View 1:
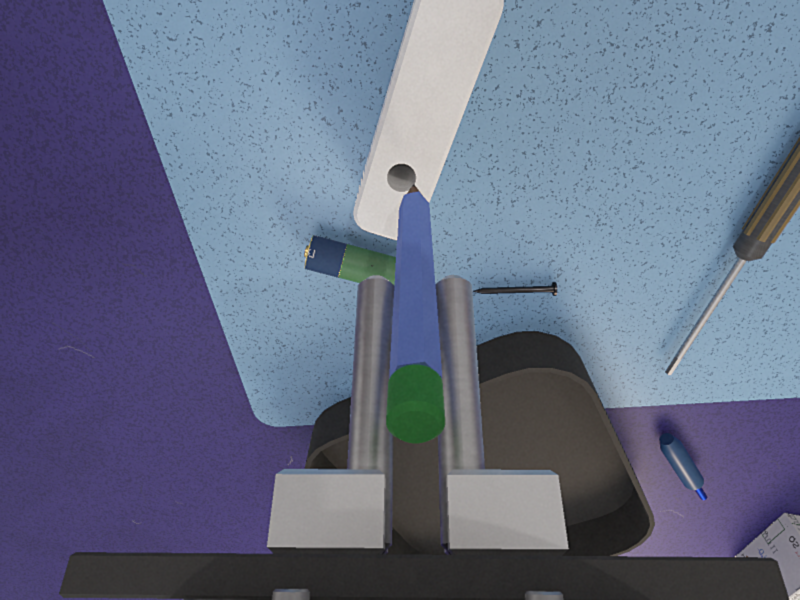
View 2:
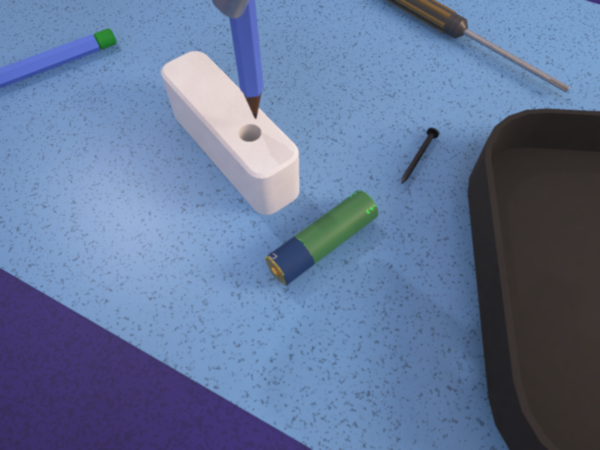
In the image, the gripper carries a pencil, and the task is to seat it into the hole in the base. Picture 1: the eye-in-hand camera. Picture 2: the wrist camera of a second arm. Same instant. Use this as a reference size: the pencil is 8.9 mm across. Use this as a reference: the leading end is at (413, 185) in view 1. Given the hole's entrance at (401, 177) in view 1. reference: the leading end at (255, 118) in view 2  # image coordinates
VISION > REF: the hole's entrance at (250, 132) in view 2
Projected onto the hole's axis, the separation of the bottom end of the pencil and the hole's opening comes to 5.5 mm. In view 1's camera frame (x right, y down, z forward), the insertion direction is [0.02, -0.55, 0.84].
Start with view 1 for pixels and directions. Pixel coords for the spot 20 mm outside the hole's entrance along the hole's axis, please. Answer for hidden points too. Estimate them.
(400, 201)

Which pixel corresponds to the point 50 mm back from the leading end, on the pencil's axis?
(414, 263)

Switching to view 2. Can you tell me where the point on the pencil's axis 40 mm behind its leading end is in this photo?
(245, 36)

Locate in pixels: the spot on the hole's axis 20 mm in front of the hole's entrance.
(244, 97)

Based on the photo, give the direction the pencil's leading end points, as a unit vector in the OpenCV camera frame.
[0.01, 0.51, 0.86]

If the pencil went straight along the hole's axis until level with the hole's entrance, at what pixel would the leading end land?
(256, 127)

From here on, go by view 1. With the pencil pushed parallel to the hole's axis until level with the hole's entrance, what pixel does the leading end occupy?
(413, 179)

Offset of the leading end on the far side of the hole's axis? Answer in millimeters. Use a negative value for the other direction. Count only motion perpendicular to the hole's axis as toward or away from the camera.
1

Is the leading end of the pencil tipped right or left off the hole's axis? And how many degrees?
0°

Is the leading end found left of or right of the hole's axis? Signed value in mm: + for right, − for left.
4

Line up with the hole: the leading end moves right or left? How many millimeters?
left, 4 mm
